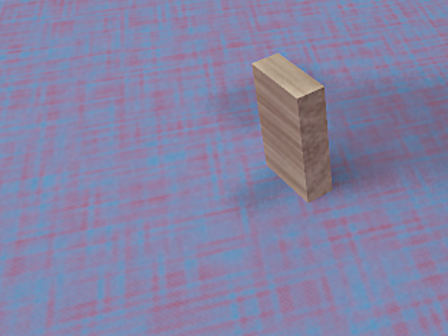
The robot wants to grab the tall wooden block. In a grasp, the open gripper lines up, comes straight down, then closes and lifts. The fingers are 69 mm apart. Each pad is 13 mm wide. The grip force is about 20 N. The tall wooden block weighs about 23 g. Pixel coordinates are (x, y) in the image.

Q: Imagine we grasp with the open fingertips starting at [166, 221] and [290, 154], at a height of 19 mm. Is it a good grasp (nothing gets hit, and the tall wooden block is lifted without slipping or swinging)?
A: No
